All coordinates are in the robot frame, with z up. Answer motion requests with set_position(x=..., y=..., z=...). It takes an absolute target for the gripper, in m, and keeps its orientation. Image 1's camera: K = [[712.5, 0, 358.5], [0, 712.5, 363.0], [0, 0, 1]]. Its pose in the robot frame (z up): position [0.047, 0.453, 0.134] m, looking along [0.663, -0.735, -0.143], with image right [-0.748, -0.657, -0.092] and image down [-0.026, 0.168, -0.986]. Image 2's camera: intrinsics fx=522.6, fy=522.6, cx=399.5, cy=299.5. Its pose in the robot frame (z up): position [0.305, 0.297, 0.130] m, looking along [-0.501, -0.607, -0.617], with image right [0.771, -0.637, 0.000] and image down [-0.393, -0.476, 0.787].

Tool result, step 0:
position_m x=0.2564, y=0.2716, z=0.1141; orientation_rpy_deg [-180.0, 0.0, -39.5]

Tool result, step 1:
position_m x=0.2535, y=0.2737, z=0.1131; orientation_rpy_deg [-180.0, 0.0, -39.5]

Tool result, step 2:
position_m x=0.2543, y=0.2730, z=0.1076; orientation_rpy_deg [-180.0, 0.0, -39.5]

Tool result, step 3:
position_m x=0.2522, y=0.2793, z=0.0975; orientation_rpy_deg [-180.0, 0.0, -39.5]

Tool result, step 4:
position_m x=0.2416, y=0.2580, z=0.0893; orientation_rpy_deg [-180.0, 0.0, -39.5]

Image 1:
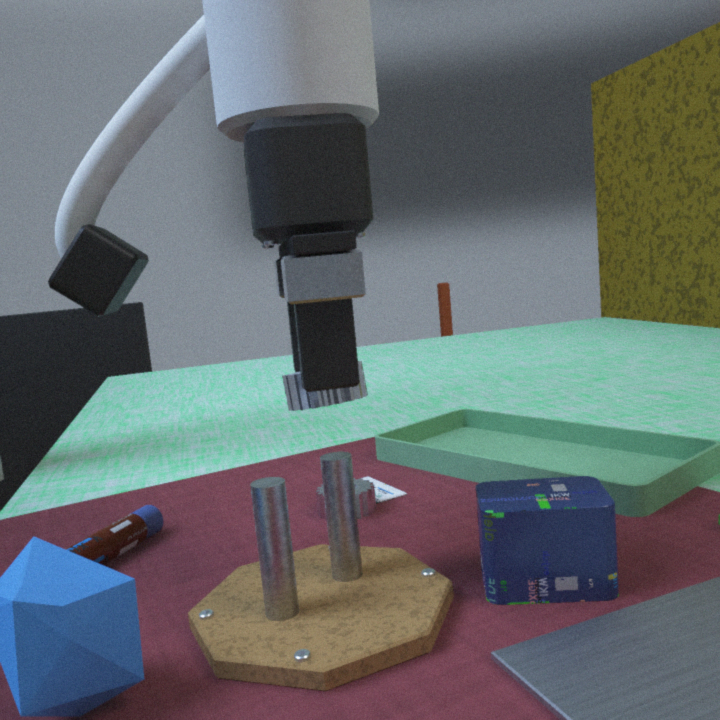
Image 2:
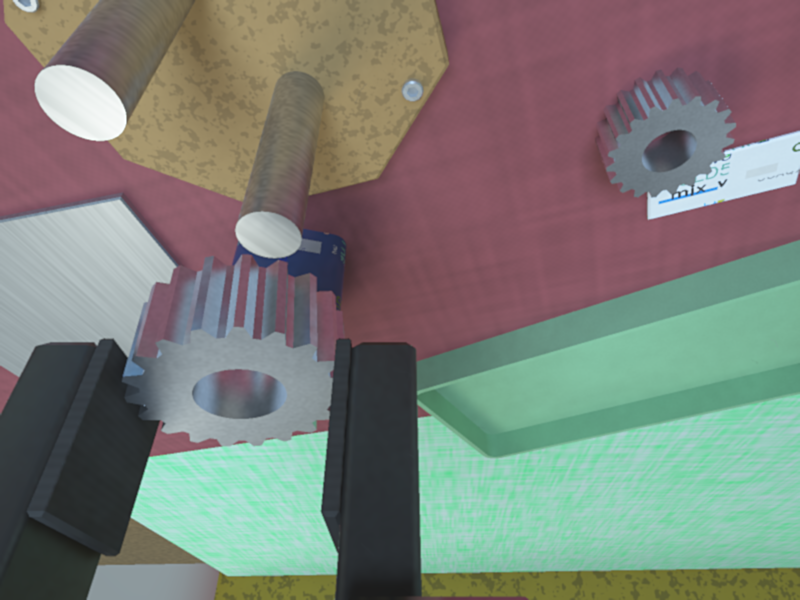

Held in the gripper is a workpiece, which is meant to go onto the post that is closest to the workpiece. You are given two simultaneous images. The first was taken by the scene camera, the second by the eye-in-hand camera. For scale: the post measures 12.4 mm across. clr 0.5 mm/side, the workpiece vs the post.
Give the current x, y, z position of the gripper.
x=0.2416, y=0.2580, z=0.0893
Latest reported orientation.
[-180.0, 0.0, -39.5]
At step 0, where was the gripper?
x=0.2564, y=0.2716, z=0.1141
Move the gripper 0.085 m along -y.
set_position(x=0.2416, y=0.1730, z=0.0893)
